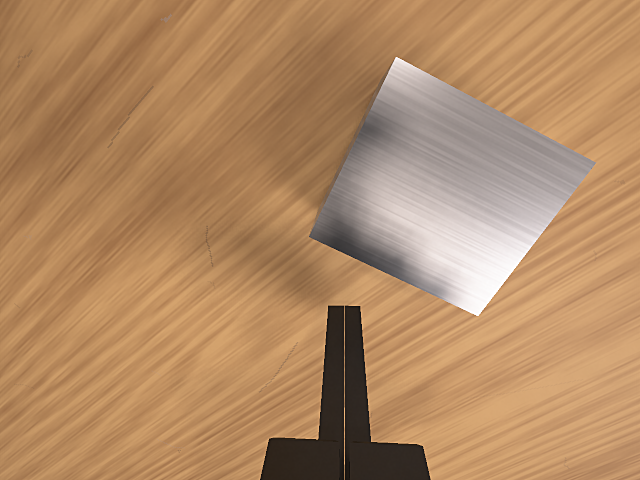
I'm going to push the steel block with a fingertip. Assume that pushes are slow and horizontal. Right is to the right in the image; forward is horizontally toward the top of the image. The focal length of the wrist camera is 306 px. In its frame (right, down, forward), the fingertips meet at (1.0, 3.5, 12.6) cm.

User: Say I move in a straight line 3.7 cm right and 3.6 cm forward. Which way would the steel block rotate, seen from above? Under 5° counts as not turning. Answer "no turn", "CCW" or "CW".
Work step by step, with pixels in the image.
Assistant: The push goes from (344, 325) to (448, 245).
In the image, it goes mostly right.
The center of mass is at (426, 192).
The push's line passes below the center of mass.
Pushing right, below the center of mass, turns it counterclockwise.
Answer: CCW
